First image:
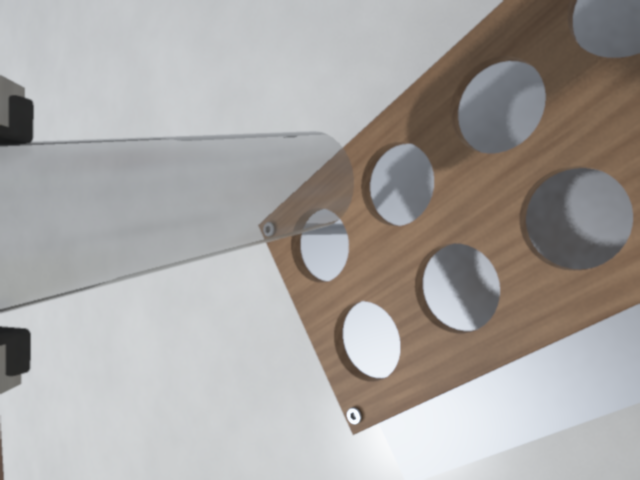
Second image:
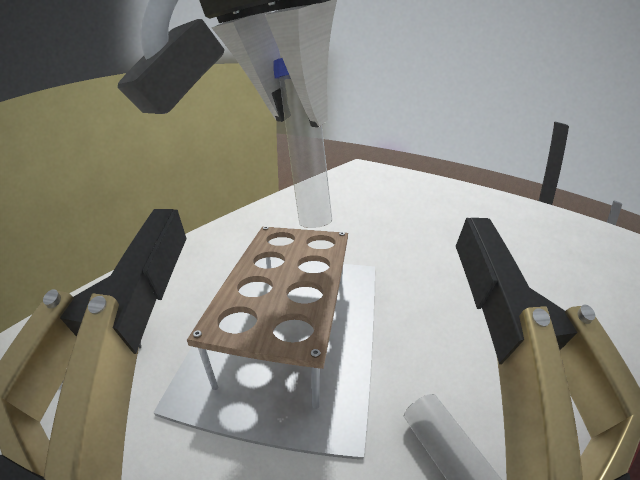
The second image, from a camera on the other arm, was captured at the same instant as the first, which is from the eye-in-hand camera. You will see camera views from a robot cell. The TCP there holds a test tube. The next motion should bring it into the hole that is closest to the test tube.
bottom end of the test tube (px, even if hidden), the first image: (317, 179)
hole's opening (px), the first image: (395, 184)
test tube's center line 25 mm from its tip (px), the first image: (248, 190)
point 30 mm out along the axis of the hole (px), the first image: (338, 176)
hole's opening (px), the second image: (313, 263)
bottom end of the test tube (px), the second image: (315, 222)
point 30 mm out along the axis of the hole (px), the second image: (313, 230)
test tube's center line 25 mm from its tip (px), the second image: (311, 190)
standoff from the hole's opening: 34.7 mm
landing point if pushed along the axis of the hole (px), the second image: (315, 261)
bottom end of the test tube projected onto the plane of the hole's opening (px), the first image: (386, 187)
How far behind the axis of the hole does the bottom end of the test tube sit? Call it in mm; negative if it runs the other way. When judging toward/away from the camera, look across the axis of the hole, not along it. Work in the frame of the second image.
3.2
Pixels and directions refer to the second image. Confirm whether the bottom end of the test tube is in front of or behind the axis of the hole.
behind
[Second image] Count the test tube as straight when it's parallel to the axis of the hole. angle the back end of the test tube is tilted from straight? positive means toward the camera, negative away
-7°
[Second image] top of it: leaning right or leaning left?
left
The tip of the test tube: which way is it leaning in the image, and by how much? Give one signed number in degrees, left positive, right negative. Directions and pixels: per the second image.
-7°
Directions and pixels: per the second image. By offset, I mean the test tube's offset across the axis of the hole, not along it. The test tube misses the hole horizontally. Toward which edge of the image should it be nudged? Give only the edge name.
left
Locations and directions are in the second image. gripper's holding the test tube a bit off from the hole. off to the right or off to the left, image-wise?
to the right
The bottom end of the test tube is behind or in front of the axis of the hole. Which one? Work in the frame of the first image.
behind
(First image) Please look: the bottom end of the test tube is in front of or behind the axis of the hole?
behind
